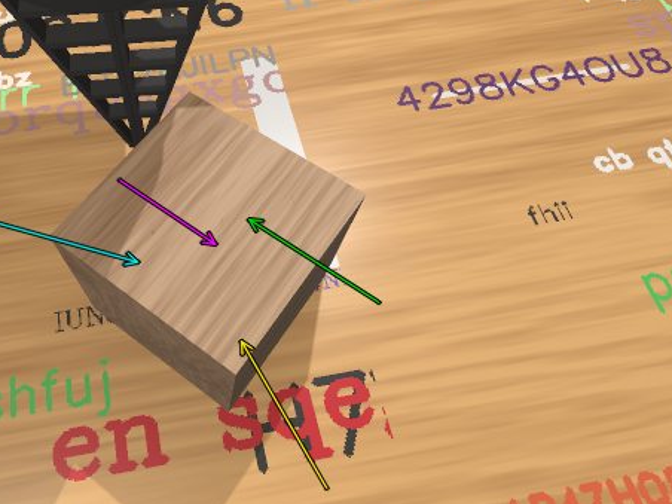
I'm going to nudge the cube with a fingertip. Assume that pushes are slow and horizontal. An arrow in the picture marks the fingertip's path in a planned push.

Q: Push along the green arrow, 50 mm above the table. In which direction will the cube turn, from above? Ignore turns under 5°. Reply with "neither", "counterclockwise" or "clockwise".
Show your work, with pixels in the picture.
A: The push goes from (379, 302) to (249, 219).
In the picture, it goes mostly left.
The center of mass is at (210, 260). Projected to the push's height, it's at (209, 236).
The push's line passes above the center of mass.
Pushing left, above the center of mass, turns it counterclockwise.
Answer: counterclockwise
